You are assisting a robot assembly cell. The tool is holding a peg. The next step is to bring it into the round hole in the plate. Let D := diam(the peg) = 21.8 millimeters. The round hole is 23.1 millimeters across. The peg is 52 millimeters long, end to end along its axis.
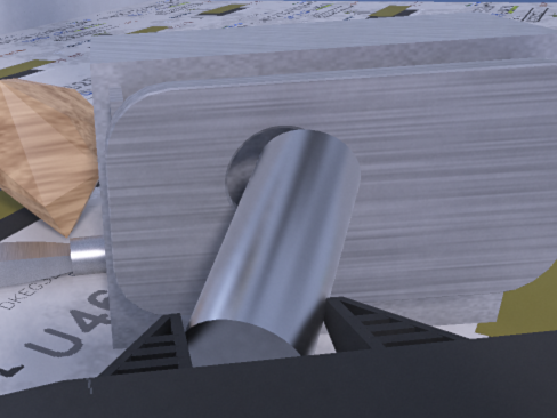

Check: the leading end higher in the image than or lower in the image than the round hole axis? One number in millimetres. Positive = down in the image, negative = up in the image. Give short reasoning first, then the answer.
Leading end at (307, 173), round hole at (278, 179)
Gap along the axis ≈ 8.2 mm
Pushed straight in, it lands at (297, 161)
Its miss has a component of 17.7 px up in the image
Scale that way ≈ 4.31 px/mm
Offset = 17.7 / 4.31 = 4.1 mm
Answer: -4.1

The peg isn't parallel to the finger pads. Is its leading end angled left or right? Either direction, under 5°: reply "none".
right

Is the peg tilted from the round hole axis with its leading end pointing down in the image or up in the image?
up
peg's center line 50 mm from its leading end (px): (245, 353)
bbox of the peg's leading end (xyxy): [257, 129, 360, 212]
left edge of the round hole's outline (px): (228, 180)
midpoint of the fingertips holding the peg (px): (252, 317)
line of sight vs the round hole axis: 24°
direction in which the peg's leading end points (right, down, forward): [0.37, -0.72, 0.59]
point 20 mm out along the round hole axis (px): (302, 212)
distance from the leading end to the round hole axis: 5.7 mm
